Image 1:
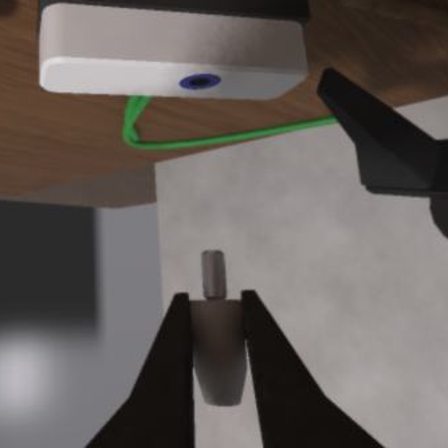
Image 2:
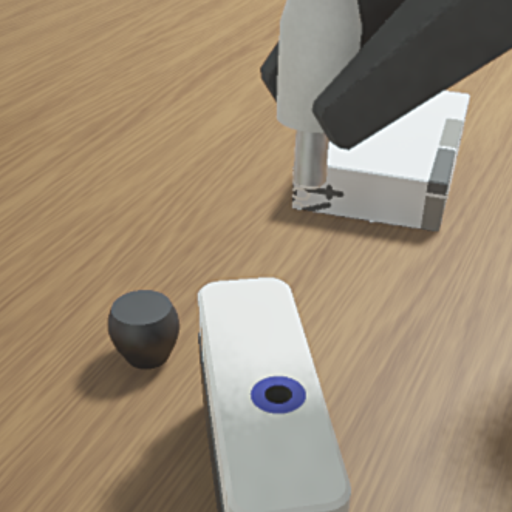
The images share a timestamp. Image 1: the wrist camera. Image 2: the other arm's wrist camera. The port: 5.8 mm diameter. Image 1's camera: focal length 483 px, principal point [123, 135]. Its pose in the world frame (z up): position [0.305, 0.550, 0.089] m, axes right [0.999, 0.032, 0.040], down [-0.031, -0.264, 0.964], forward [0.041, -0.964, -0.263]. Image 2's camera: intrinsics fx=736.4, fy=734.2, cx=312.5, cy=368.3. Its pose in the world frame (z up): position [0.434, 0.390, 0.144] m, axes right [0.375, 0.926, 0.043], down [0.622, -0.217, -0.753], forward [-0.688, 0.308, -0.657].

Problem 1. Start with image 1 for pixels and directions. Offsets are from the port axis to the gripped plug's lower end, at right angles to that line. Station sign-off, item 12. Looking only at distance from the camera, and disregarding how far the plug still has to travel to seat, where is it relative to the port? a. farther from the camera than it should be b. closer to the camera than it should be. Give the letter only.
b

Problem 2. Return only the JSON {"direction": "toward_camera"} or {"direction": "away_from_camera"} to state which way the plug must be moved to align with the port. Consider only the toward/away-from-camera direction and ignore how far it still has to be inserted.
{"direction": "away_from_camera"}

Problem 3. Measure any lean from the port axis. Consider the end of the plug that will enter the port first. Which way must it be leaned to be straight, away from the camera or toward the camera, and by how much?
Toward the camera, 3°

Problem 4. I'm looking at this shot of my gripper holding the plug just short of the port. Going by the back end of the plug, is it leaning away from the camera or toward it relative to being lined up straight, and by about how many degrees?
Toward the camera, 3°

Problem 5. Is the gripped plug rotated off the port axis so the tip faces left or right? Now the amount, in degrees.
Right, 1°
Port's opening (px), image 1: [199, 81]
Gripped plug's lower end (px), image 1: [212, 250]
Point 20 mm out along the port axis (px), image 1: [206, 153]
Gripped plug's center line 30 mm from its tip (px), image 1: [221, 392]
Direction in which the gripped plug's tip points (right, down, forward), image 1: [-0.01, -0.95, 0.30]
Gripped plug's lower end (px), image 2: [309, 184]
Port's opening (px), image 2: [278, 394]
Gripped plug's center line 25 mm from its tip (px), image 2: [320, 23]
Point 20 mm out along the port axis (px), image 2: [279, 315]
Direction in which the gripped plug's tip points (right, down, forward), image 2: [-0.07, 0.78, 0.62]
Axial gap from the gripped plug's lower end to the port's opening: 44.8 mm
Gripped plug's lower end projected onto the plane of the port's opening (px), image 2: [300, 382]
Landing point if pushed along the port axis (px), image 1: [197, 74]

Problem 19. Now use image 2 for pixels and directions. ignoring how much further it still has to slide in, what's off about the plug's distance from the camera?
it's too far

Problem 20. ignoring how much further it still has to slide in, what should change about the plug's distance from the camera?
make it closer
